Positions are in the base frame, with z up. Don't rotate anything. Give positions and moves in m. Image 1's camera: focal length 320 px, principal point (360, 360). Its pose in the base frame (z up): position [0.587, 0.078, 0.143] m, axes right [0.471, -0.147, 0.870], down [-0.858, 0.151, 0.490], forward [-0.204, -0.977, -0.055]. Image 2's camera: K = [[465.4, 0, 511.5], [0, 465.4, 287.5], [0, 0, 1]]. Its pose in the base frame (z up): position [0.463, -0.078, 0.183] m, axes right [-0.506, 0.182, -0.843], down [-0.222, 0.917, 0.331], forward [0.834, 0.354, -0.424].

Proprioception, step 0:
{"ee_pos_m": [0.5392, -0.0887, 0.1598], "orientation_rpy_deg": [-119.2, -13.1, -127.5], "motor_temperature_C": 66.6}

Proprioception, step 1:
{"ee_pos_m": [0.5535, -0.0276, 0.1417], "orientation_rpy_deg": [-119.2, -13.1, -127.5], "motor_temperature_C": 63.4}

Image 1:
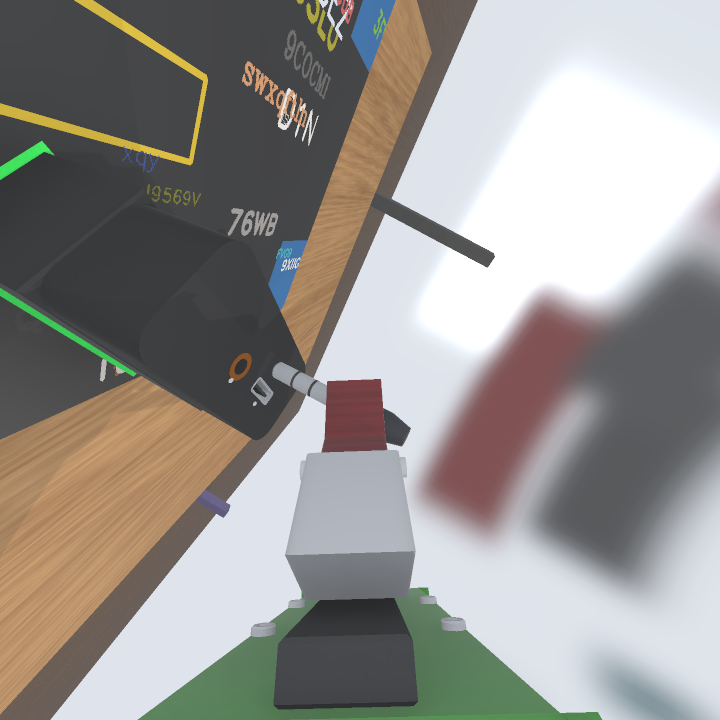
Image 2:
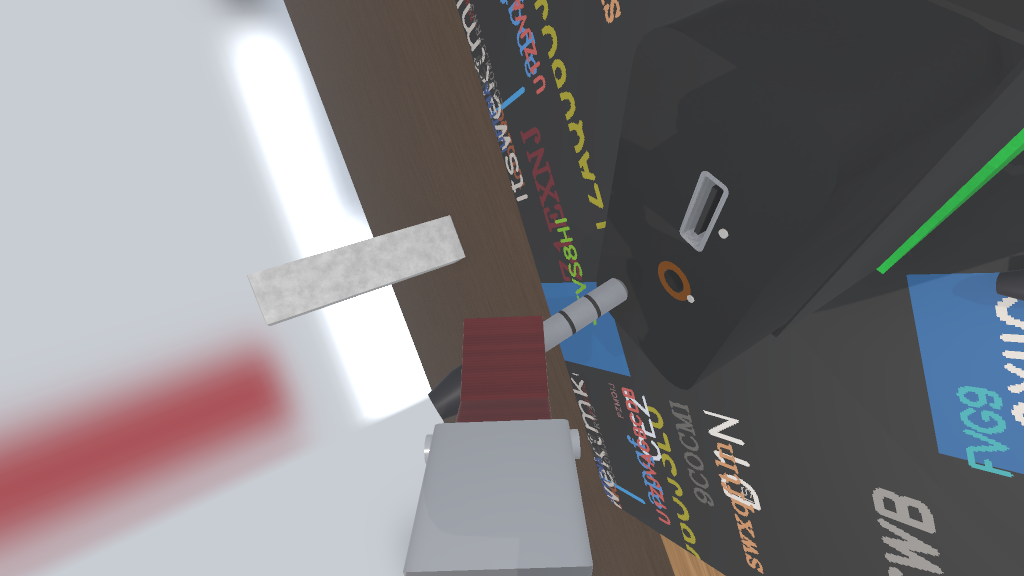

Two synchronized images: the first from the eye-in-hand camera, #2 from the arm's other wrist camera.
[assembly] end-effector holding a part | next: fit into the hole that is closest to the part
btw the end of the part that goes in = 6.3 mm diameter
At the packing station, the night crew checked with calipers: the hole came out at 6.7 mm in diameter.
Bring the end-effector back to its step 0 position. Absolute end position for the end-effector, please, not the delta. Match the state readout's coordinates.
[0.5392, -0.0887, 0.1598]
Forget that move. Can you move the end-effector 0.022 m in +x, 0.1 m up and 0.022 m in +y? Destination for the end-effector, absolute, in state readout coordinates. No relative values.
[0.5755, -0.0056, 0.2417]
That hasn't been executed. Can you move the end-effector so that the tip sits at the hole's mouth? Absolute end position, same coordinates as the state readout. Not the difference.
[0.5478, -0.0264, 0.1297]
